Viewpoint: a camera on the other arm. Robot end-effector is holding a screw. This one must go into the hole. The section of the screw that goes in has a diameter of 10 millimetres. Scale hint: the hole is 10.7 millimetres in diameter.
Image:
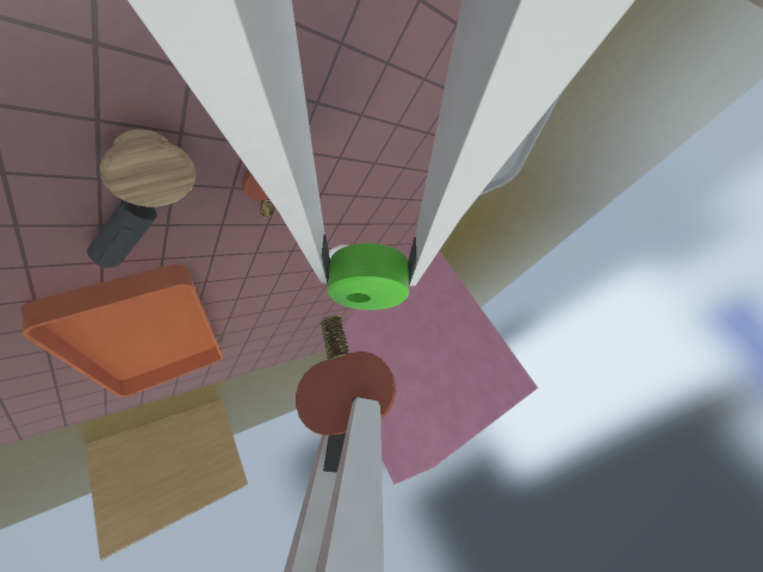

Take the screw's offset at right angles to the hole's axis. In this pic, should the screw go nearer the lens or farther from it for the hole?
Nearer

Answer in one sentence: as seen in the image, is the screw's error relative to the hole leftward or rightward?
Its error is leftward.

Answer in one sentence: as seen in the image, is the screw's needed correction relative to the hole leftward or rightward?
Its needed correction is rightward.

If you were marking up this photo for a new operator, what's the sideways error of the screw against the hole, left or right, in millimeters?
Left, 11.2 mm

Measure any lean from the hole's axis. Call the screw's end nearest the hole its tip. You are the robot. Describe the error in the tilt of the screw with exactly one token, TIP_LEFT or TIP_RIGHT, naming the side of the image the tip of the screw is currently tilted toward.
TIP_LEFT

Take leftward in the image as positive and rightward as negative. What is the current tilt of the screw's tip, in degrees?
15°

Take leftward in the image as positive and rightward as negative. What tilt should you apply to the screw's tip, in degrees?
-15°
